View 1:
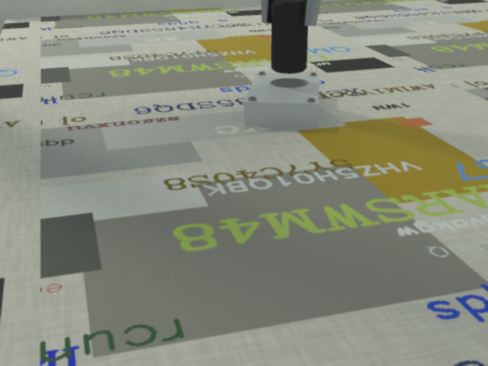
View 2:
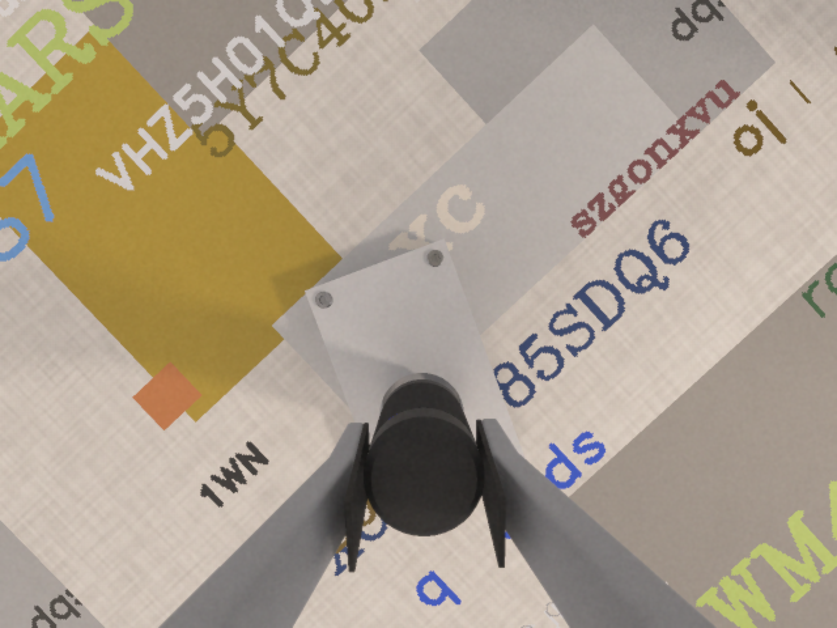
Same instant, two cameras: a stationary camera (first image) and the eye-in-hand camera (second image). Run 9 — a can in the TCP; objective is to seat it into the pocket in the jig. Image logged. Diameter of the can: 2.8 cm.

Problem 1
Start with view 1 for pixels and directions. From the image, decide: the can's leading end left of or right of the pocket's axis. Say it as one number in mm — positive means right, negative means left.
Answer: -0.5
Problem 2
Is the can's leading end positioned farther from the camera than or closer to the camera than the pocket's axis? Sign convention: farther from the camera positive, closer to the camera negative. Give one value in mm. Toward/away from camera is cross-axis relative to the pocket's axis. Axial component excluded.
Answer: -1.0
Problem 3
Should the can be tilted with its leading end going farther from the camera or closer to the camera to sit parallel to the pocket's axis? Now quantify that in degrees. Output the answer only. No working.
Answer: 0 deg
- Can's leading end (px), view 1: [288, 70]
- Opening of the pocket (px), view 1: [289, 82]
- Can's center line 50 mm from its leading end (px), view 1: [290, 4]
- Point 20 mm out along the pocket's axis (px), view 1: [289, 57]
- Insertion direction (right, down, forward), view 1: [0.01, 0.92, 0.39]
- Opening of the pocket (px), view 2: [421, 414]
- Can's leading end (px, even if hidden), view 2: [422, 419]
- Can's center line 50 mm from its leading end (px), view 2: [423, 474]
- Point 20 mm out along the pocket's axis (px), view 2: [422, 430]
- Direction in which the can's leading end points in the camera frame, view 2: [0.00, -0.03, 1.00]
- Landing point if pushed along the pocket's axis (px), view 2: [421, 411]
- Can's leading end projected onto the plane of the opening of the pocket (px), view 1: [288, 83]
